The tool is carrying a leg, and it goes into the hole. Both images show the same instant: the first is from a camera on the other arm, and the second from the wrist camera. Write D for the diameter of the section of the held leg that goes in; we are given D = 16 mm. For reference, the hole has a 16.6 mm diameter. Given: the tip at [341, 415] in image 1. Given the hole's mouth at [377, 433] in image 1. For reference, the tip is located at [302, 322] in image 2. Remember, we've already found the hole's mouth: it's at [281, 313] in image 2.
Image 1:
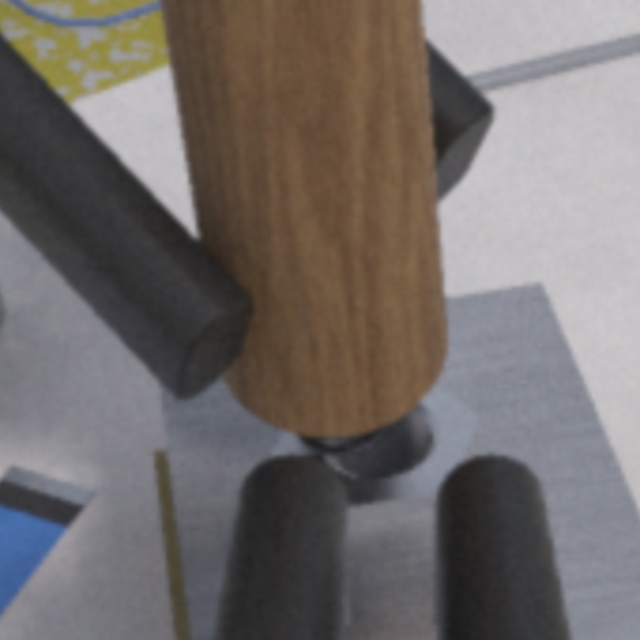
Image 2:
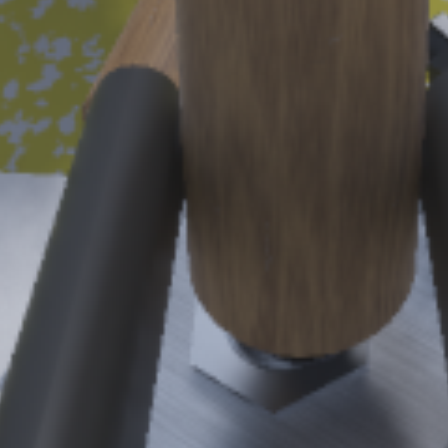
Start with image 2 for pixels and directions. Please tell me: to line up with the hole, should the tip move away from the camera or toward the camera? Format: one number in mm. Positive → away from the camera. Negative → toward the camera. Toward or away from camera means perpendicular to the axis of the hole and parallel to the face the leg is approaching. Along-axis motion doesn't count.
4.6
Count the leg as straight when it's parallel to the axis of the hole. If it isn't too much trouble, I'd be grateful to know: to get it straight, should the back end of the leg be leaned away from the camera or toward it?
Toward
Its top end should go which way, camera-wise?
Toward the camera.
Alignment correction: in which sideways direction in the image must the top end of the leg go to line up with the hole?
Left
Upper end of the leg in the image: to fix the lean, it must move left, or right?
left
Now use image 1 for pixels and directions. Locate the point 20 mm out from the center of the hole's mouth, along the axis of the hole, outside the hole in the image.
[372, 334]
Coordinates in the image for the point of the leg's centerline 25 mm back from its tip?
[328, 310]
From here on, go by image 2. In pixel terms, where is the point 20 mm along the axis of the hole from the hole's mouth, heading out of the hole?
[259, 257]
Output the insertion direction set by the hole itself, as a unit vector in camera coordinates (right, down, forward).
[0.14, 0.55, 0.82]
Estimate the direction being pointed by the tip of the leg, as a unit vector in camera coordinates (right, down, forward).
[0.00, 0.66, 0.75]
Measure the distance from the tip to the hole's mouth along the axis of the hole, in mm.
4.4
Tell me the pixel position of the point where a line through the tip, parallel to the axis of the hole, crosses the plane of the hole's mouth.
[306, 333]
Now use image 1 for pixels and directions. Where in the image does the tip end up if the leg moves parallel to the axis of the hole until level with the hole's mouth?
[343, 436]
